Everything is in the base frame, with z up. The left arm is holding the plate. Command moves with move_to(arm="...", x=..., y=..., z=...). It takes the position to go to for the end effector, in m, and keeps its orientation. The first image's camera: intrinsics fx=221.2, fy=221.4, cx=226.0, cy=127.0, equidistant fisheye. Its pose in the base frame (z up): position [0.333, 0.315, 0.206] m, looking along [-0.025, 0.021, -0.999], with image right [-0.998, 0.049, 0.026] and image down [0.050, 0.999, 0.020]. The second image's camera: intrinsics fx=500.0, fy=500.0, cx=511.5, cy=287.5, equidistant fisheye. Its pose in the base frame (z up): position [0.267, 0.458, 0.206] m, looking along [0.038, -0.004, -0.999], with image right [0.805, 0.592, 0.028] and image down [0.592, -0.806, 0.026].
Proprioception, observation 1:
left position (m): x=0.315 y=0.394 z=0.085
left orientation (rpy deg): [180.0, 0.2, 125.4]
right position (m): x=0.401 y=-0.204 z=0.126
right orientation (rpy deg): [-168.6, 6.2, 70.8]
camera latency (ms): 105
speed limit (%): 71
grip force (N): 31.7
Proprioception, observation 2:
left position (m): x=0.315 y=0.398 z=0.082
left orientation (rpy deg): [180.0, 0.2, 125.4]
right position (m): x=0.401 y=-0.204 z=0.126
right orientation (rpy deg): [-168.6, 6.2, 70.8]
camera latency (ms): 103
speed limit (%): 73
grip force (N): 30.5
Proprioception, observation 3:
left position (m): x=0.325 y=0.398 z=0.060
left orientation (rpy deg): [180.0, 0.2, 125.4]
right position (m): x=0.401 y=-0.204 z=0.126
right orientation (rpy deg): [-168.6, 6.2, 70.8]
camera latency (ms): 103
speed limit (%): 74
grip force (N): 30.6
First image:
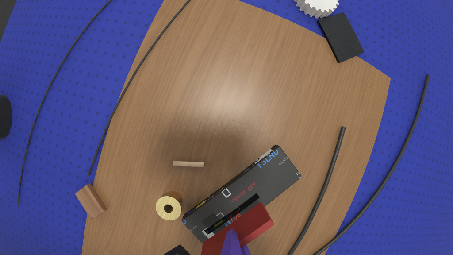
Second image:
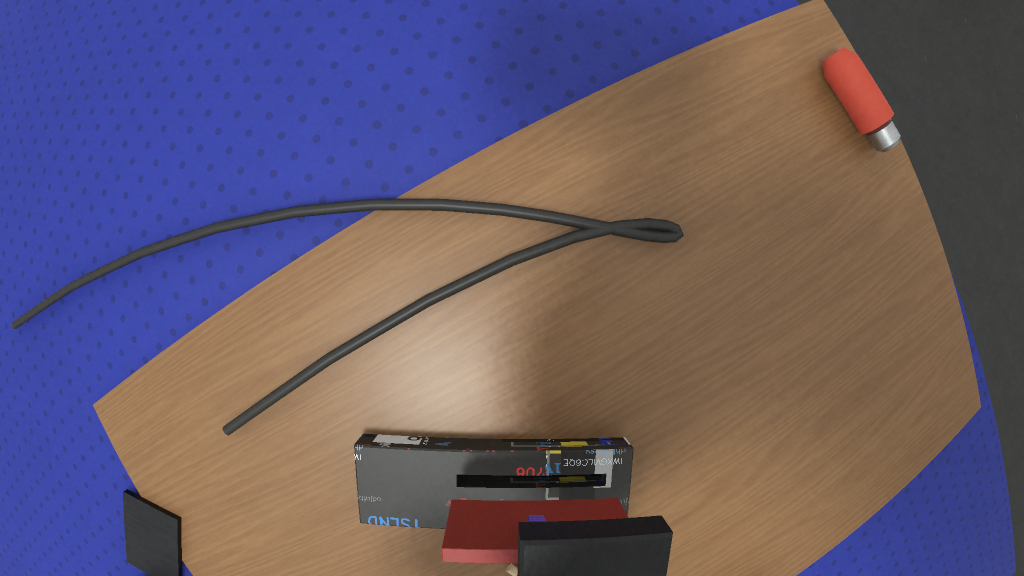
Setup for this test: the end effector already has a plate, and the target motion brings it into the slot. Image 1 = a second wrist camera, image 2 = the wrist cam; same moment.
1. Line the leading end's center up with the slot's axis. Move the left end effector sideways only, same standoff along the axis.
move_to(arm="left", x=0.325, y=0.398, z=0.060)

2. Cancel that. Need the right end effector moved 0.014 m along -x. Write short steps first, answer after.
Now at x=0.401 y=-0.204 z=0.126
Move by x=-0.014 y=0.000 z=0.000
x: 0.401 - 0.014 = 0.387
y: -0.204 + 0.000 = -0.204
z: 0.126 + 0.000 = 0.126
Answer: move_to(arm="right", x=0.387, y=-0.204, z=0.126)
